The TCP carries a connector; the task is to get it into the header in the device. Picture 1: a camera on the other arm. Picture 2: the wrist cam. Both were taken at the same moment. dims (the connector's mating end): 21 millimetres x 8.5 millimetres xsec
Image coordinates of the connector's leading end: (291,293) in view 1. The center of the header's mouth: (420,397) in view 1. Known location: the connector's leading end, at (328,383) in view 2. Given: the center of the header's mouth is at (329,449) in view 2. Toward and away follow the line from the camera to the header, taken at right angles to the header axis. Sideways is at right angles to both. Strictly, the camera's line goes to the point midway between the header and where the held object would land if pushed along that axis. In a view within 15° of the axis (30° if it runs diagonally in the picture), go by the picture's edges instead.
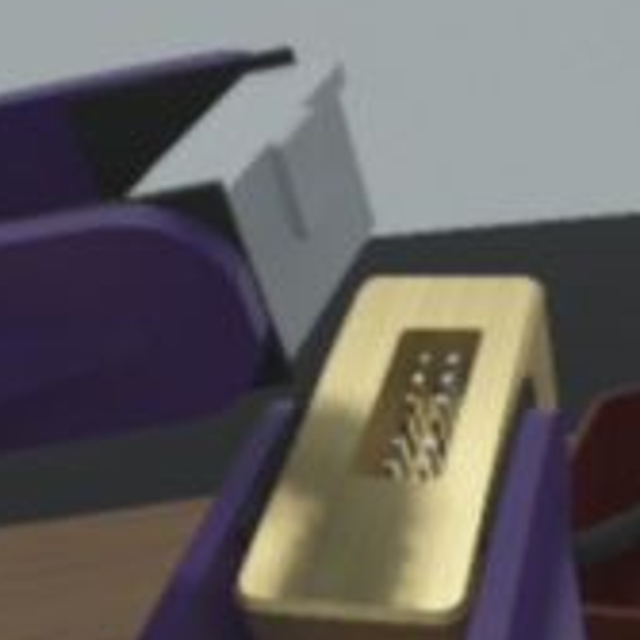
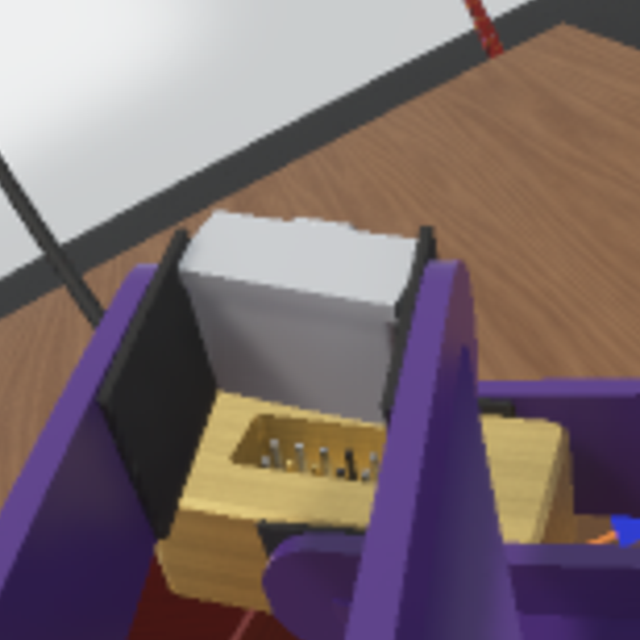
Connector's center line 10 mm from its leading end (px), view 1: (255,189)
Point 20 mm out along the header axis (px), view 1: (381,214)
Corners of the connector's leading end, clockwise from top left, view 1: (298,225), (379,222), (285,375), (195,372)
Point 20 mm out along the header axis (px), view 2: (298,298)
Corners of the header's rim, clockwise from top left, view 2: (256,412), (432,433), (410,488), (226,463)
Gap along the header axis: 15.7 mm
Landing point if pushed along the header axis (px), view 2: (353,501)
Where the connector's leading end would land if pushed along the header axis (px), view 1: (331,432)

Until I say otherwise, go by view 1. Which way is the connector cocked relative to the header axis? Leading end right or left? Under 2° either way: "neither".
Right

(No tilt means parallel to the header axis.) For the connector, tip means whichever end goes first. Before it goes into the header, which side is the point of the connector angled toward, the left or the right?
It's angled toward the right.

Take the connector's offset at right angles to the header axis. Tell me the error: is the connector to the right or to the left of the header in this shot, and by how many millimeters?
To the left, 8.9 millimeters

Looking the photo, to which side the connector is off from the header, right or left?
Left

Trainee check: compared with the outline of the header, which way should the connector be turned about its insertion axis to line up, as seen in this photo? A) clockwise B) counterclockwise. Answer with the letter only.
B

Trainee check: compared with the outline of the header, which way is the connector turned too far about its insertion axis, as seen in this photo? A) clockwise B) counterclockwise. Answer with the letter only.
A

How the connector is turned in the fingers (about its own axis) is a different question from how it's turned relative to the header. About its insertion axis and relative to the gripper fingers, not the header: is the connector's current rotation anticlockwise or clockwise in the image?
clockwise

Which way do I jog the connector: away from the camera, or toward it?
away

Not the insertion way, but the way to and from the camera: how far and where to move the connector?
1.7 mm farther from the camera
